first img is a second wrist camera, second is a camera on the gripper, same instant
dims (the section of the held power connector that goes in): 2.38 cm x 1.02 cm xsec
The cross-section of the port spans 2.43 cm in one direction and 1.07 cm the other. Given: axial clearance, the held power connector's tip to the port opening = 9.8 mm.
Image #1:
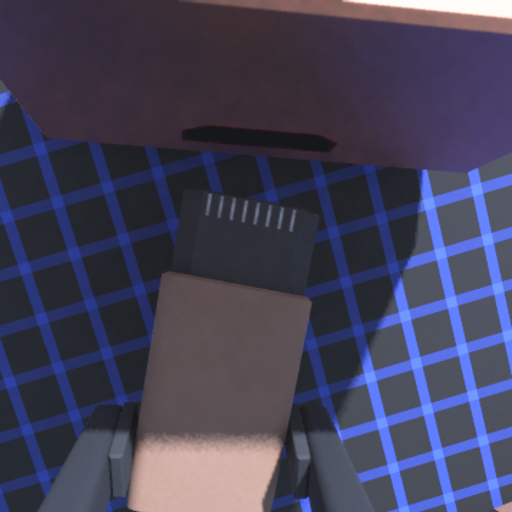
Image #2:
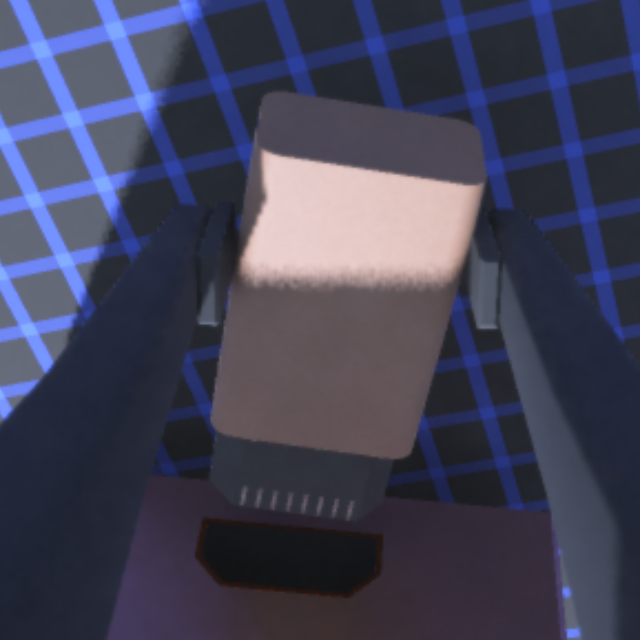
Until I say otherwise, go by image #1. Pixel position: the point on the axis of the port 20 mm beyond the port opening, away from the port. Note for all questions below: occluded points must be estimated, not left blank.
(251, 262)

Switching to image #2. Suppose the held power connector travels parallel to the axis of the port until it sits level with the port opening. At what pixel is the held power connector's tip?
(293, 537)

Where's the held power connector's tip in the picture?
(295, 487)

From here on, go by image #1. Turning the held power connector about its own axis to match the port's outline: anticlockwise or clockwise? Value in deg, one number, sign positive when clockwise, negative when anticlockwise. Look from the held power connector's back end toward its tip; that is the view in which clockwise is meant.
3

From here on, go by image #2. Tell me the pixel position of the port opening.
(288, 558)

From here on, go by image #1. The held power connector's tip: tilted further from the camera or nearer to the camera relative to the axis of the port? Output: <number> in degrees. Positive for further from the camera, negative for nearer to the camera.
0

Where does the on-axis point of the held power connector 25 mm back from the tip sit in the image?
(226, 346)

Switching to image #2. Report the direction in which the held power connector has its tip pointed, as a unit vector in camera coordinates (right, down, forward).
[-0.17, 0.80, 0.58]

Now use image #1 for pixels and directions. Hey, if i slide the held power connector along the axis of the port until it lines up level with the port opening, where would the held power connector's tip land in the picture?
(255, 143)

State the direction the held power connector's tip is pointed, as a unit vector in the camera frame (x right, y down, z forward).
[0.18, -0.97, -0.17]

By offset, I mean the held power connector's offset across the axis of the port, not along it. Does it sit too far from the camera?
Yes.

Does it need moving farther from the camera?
No.

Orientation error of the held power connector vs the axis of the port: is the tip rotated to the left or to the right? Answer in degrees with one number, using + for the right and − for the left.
7

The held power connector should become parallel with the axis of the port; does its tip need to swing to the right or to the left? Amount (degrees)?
left, 7 degrees

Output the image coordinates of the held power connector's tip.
(252, 203)

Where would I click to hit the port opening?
(259, 138)

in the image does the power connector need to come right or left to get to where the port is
right

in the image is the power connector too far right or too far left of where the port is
too far left

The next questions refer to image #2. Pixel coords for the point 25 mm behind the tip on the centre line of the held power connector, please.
(326, 347)

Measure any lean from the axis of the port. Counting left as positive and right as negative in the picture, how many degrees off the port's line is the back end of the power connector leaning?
-7°

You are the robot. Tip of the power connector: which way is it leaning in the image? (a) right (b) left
b
